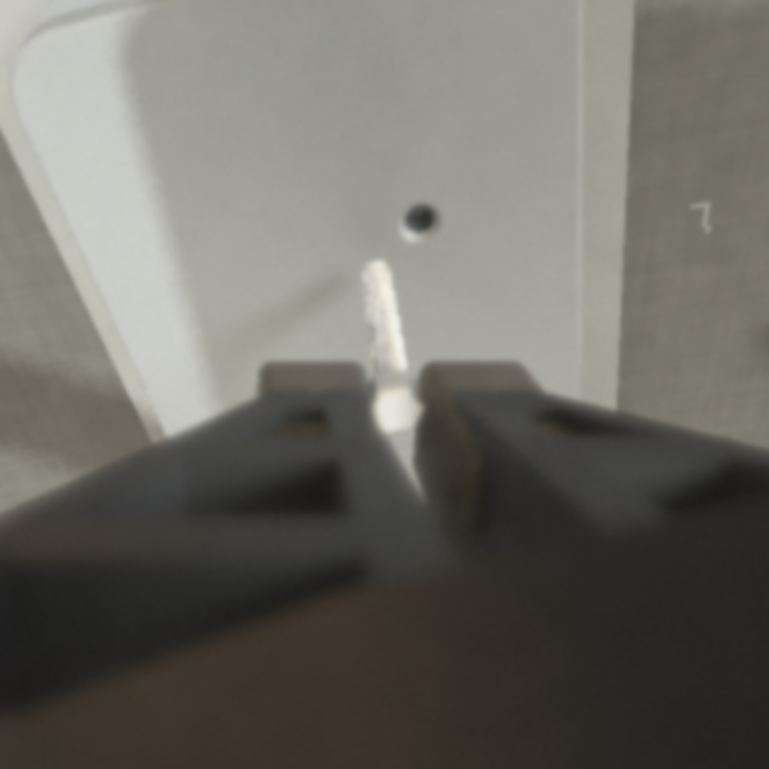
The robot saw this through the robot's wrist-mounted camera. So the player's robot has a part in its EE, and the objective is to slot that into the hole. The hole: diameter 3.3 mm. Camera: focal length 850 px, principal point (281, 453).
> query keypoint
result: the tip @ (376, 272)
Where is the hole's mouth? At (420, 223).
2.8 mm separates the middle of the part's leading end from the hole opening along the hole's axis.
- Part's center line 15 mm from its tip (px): (388, 358)
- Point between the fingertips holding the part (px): (389, 418)
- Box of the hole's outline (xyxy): [404, 209, 435, 236]
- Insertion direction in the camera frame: [0.00, -0.70, 0.71]
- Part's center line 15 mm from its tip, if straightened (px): (388, 358)
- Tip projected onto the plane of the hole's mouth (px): (374, 258)

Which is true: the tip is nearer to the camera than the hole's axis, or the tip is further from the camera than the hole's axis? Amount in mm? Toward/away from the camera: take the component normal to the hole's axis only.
3.1 mm further

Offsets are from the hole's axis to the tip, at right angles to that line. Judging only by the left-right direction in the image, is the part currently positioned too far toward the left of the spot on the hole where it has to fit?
Yes

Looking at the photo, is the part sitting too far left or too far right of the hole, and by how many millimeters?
Too far left, 5.5 mm
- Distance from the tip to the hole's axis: 6.3 mm
